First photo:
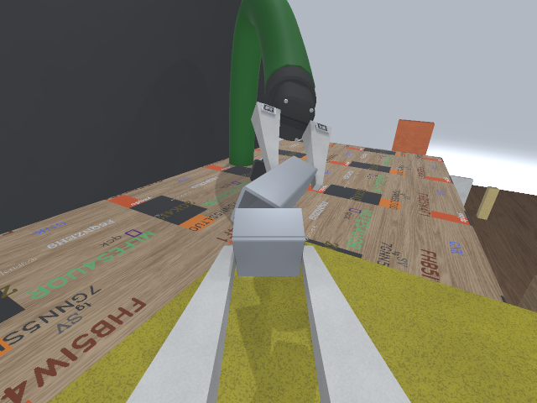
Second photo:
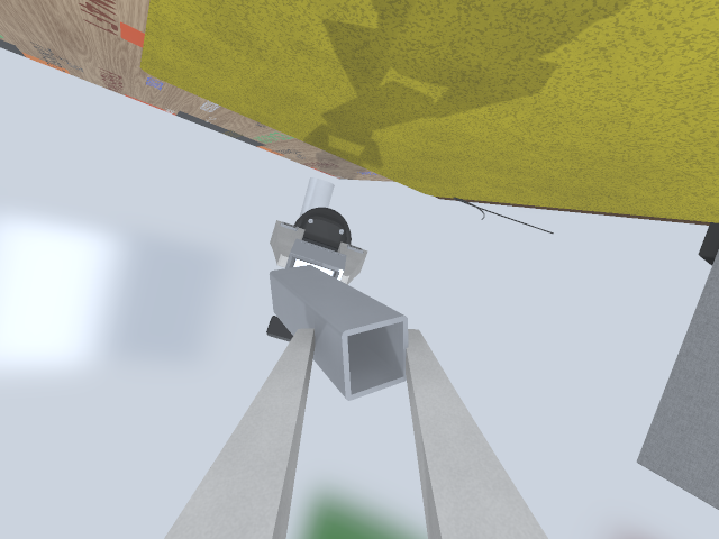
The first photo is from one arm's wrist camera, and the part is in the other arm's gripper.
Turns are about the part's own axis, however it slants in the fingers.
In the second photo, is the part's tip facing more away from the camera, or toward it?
Away

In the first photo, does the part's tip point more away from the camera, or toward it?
Toward

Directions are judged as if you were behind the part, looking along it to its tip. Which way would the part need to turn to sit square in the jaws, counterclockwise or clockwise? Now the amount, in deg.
Clockwise, 4°
